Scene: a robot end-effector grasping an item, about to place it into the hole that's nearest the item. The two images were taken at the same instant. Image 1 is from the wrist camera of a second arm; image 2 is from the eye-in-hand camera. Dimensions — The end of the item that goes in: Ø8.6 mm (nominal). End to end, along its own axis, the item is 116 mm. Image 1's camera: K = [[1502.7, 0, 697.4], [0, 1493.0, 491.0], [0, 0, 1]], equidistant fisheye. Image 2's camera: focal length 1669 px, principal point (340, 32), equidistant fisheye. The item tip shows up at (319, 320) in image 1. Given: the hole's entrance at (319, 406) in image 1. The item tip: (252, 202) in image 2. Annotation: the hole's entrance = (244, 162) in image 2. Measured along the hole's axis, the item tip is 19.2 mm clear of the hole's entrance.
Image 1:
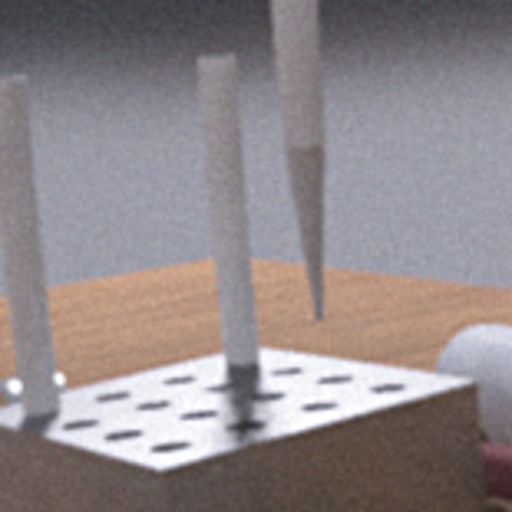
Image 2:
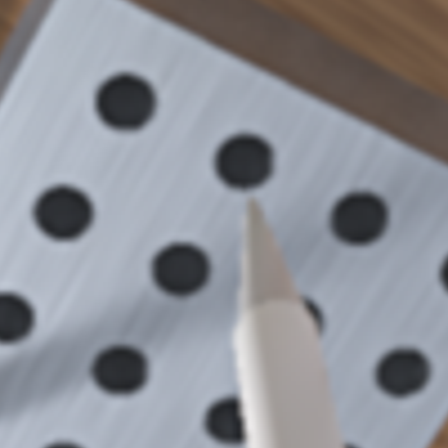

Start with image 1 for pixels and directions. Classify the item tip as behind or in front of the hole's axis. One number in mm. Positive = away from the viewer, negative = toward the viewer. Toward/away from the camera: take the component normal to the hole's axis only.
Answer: -0.6
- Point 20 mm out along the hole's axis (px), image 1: (311, 317)
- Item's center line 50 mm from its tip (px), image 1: (300, 89)
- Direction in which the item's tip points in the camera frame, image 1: [0.04, 0.96, 0.29]
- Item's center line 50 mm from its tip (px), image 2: (286, 390)
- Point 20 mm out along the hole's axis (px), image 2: (254, 218)
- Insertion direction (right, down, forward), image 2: [-0.12, -0.30, 0.95]
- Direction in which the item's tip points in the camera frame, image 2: [-0.12, -0.31, 0.94]
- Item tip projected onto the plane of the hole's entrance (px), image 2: (243, 150)
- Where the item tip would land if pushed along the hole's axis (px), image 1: (328, 406)

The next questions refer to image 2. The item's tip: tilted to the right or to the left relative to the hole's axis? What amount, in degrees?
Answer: 0 degrees

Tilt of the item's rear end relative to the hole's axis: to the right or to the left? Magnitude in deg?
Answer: 0 degrees
